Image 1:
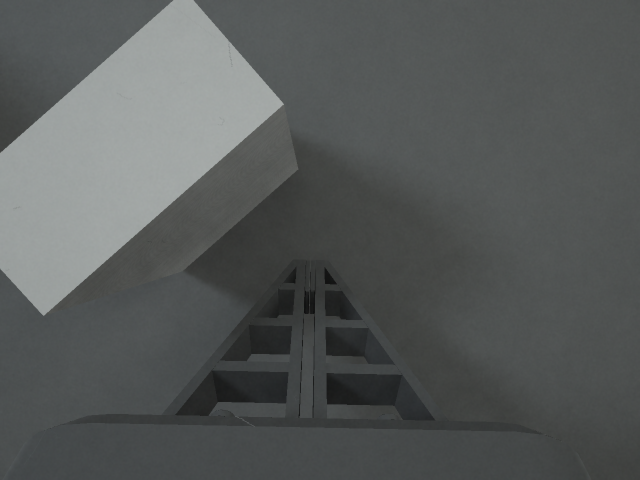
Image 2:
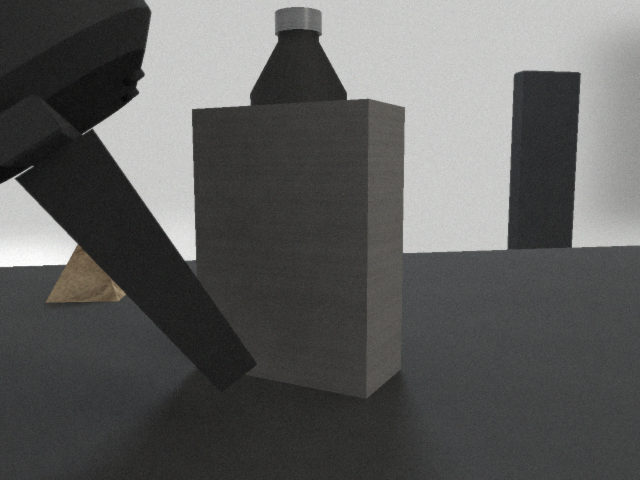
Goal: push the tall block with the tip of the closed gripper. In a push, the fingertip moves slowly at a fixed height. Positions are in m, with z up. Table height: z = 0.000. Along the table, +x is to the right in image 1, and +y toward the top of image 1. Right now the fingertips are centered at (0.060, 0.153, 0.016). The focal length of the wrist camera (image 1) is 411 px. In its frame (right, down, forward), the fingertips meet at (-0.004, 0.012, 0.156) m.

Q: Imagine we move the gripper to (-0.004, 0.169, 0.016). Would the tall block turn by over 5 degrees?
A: Yes

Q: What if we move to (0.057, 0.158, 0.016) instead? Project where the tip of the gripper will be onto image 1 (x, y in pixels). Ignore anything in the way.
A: (302, 258)

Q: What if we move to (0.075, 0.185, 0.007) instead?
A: (349, 190)

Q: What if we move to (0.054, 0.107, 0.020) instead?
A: (293, 398)
